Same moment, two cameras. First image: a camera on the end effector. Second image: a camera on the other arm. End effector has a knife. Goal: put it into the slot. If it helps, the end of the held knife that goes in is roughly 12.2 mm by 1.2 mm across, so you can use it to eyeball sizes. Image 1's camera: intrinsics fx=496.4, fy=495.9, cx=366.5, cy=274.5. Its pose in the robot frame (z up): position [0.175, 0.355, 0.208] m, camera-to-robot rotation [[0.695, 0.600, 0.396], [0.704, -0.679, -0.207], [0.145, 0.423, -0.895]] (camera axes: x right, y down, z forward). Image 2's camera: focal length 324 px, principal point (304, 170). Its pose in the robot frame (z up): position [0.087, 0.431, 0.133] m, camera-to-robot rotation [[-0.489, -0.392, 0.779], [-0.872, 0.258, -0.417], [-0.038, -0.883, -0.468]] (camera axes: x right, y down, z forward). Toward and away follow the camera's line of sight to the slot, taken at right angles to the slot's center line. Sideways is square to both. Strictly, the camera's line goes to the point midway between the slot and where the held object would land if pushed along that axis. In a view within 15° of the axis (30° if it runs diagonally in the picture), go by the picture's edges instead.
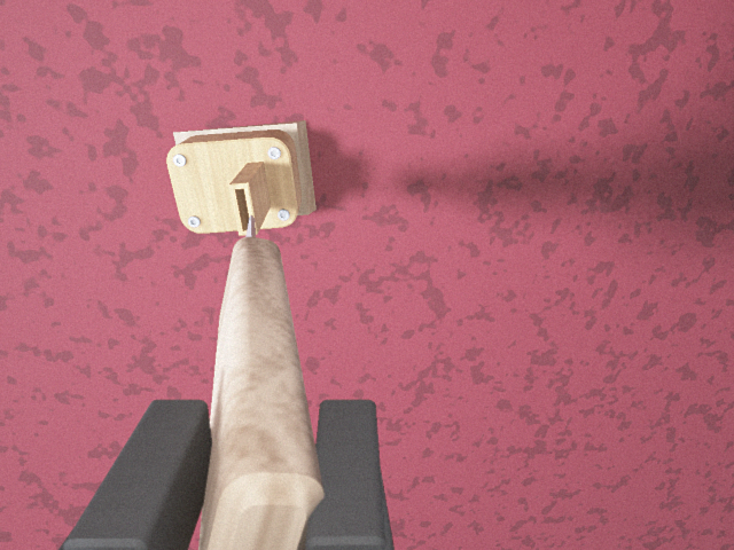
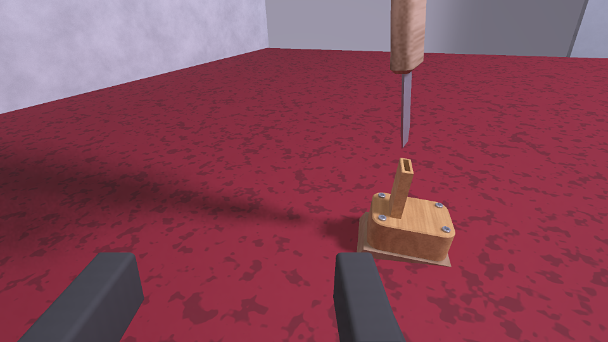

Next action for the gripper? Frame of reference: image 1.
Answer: Tilt the knife's back end 9° to the left and 7° further from the camera, pivoting on its tip. Turn it 21° anticlockwise, as seen from its back end. Move the knife 4.1 mm to the left. Then push it straight in.
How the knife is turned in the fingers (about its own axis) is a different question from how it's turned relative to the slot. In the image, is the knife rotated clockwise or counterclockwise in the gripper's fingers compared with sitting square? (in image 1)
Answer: clockwise
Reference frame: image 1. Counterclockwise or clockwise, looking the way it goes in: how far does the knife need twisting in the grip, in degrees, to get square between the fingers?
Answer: counterclockwise, 15 degrees
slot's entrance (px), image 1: (243, 210)
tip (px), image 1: (248, 229)
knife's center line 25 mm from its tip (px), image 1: (249, 260)
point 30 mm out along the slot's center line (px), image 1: (220, 246)
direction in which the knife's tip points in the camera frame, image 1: [-0.22, -0.40, 0.89]
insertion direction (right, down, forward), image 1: [-0.02, -0.43, 0.90]
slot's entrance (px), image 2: (406, 165)
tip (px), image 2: (404, 144)
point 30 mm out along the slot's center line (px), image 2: (420, 111)
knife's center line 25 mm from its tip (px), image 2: (406, 98)
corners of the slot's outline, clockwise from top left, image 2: (402, 159), (408, 159), (410, 171), (404, 170)
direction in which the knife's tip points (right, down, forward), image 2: [0.12, 0.88, 0.46]
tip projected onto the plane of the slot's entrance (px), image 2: (400, 161)
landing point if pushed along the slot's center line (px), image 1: (254, 217)
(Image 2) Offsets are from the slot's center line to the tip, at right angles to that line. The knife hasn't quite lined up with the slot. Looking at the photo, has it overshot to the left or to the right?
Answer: It has overshot to the left.
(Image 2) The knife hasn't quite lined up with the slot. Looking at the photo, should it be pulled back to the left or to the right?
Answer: It should be pulled back to the right.
